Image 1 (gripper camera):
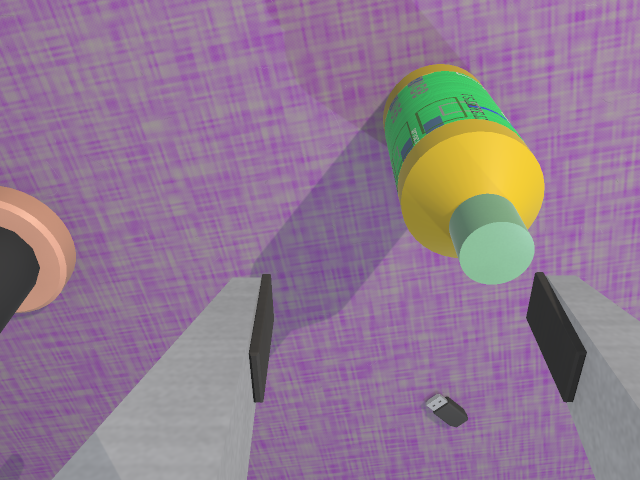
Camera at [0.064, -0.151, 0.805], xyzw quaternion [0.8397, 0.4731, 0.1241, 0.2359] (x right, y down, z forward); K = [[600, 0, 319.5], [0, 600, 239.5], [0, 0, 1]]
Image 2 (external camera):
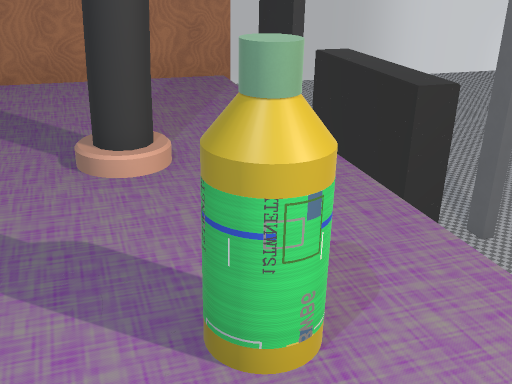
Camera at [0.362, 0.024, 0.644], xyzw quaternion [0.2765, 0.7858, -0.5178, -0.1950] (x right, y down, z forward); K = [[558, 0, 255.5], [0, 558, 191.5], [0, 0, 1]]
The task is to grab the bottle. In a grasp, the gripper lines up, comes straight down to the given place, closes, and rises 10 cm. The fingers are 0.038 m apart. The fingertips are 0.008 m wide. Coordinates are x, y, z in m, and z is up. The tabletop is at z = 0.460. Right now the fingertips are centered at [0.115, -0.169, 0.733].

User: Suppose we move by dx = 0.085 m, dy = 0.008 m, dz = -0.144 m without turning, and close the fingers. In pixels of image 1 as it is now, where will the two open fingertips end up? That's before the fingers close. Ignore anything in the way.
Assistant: [431, 223] and [524, 222]

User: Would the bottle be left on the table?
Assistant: No

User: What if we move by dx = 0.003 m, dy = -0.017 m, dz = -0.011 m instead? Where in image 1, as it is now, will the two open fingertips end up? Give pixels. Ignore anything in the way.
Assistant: [207, 308] and [425, 307]

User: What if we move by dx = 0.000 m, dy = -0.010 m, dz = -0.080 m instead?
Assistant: [265, 134] and [408, 133]

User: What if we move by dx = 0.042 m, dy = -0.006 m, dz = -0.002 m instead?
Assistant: [373, 461] and [581, 461]

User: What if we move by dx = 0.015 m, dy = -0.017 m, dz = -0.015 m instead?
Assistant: [247, 341] and [450, 340]

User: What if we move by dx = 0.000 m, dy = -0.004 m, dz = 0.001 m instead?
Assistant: [252, 308] and [508, 307]

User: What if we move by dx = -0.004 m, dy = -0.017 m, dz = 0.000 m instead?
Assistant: [166, 325] and [413, 324]
